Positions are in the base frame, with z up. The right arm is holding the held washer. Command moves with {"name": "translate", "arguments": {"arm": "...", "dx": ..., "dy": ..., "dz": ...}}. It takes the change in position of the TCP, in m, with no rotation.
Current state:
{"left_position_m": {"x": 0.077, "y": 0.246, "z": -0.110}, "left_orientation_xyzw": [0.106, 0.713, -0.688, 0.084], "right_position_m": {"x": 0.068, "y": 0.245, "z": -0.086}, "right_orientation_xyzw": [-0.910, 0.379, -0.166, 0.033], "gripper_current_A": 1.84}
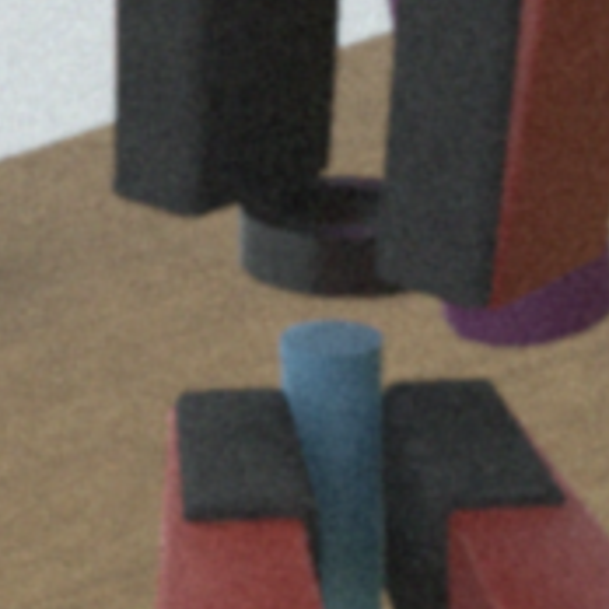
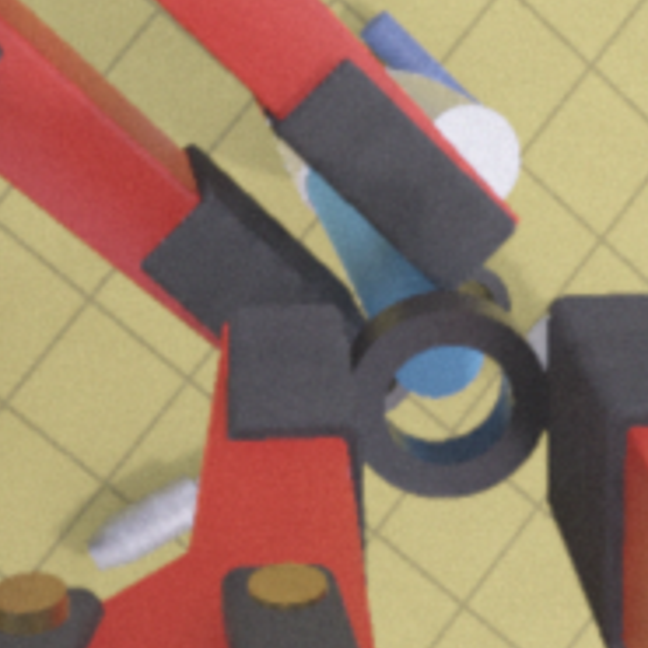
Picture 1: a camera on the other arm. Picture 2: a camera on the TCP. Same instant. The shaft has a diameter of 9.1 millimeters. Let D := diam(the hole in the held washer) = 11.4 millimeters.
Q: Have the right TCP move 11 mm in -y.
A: {"name": "translate", "arguments": {"arm": "right", "dx": 0.000, "dy": -0.011, "dz": 0.000}}
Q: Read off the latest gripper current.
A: 1.84 A
